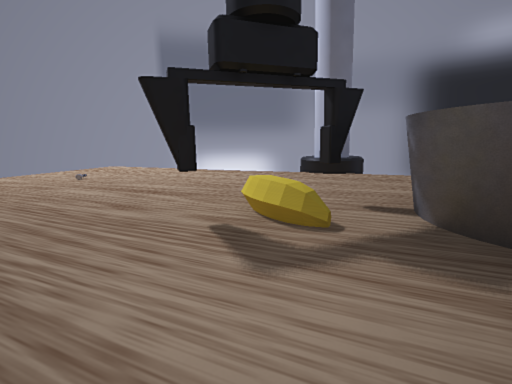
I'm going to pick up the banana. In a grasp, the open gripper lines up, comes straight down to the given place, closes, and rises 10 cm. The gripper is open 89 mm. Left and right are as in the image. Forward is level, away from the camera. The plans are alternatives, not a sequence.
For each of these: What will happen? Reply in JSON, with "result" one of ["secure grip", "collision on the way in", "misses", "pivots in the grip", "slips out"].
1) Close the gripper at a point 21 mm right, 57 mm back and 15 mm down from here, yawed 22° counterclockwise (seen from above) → {"result": "misses"}
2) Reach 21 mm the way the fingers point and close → {"result": "secure grip"}
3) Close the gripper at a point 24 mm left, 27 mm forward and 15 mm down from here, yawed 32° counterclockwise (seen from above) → {"result": "misses"}
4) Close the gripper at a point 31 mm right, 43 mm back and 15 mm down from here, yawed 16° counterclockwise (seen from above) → {"result": "collision on the way in"}
